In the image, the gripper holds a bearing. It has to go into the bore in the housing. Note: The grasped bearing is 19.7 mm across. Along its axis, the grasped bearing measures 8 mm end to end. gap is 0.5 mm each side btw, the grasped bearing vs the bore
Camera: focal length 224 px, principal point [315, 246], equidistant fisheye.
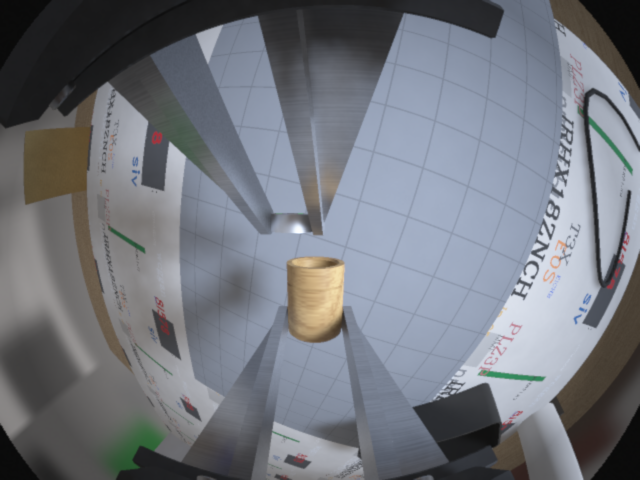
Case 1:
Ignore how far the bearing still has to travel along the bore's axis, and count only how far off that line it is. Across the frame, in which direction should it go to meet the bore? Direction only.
right
